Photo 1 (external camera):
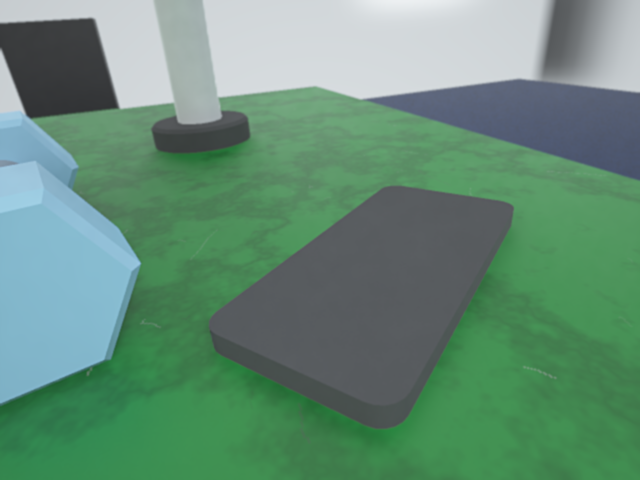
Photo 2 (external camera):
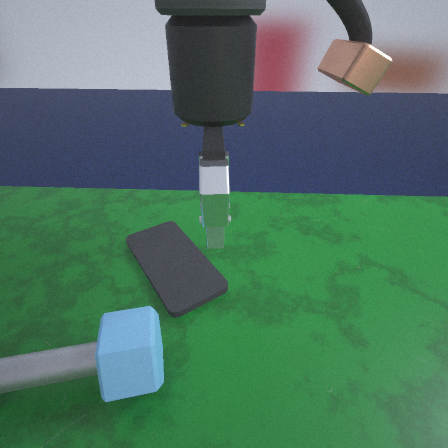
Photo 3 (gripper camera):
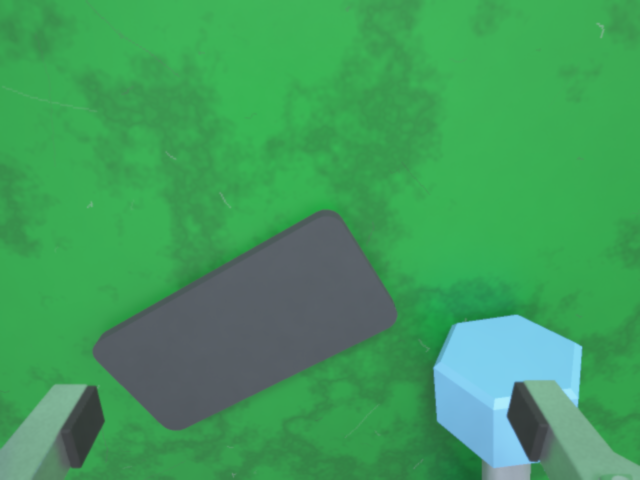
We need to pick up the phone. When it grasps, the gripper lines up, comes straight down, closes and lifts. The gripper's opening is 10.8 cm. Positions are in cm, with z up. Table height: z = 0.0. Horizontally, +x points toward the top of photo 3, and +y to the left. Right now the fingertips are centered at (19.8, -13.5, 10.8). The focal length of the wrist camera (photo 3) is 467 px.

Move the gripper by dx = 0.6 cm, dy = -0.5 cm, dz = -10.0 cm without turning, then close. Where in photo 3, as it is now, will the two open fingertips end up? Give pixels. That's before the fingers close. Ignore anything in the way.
(198, 229) and (435, 229)

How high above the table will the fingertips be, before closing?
0.8 cm

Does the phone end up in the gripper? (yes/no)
no

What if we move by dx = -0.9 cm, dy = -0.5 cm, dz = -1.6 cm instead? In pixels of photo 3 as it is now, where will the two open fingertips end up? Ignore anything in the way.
(145, 388) and (500, 384)

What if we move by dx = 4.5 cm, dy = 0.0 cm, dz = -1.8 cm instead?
(96, 217) and (510, 217)

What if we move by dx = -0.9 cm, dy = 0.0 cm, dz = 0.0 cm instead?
(108, 429) and (503, 424)

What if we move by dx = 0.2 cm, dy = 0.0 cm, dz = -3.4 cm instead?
(142, 319) and (469, 317)

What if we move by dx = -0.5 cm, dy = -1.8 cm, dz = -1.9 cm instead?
(189, 367) and (540, 364)
